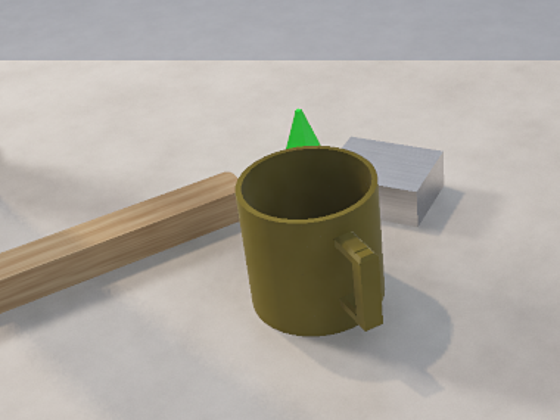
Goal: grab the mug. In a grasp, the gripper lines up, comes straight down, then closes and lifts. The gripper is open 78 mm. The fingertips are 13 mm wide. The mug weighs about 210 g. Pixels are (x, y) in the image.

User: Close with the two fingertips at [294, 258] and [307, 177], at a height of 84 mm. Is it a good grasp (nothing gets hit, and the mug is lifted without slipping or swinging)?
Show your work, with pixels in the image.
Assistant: Way in: clear.
Between the pads: nothing. They close 2 mm short of it.
Answer: No.
